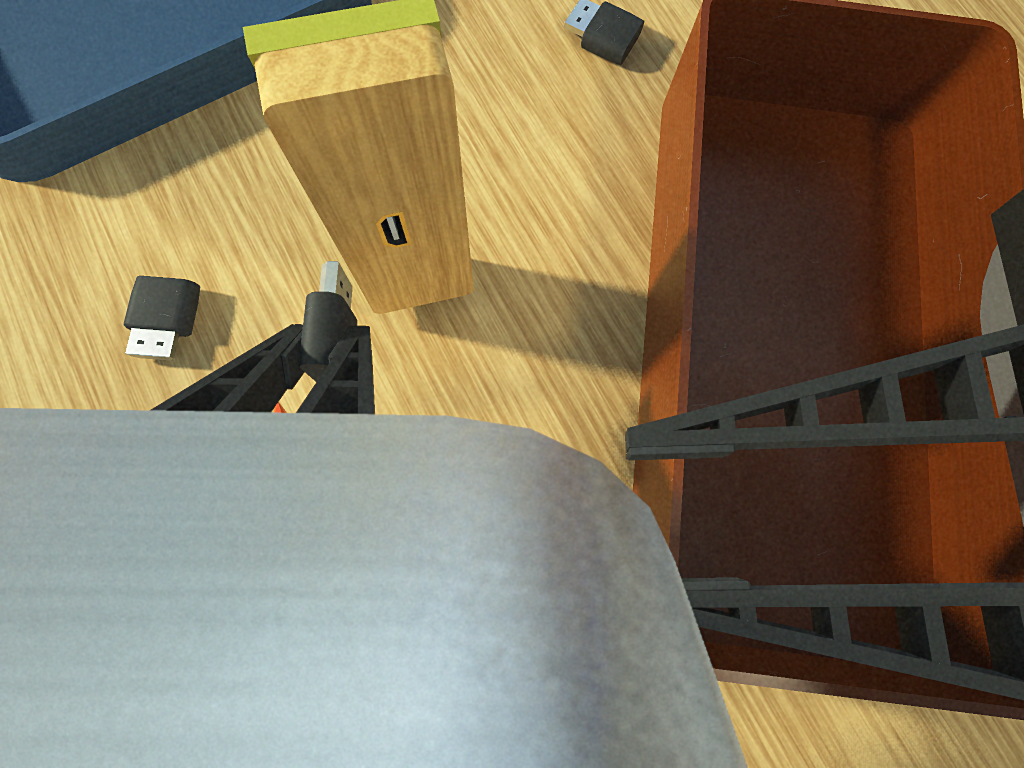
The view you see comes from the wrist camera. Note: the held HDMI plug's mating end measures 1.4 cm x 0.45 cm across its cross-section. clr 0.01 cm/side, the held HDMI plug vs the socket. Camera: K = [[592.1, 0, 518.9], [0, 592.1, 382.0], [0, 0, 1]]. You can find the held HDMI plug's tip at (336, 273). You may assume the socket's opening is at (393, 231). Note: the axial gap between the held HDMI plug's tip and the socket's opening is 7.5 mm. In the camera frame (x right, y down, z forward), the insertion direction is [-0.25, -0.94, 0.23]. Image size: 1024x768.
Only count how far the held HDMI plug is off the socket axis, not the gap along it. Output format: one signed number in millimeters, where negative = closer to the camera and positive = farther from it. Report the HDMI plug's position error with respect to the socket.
2.7
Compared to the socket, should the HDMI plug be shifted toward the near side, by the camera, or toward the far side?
Toward the near side, 2.7 mm.
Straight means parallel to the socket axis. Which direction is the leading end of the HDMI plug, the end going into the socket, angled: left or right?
right
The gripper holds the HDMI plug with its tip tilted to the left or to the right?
The tip is tilted to the right.
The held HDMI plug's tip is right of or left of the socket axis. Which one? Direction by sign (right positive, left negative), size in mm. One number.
-15.6
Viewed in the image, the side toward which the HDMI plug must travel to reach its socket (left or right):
Right
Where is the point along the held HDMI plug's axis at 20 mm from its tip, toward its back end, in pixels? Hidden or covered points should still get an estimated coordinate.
(329, 350)
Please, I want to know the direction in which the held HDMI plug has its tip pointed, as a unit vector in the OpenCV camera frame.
[0.01, -0.96, 0.26]
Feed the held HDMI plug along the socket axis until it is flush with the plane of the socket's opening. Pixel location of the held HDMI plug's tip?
(331, 246)
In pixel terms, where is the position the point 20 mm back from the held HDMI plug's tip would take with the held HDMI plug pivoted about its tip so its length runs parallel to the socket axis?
(351, 348)
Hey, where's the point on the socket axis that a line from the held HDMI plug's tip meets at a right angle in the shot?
(399, 258)
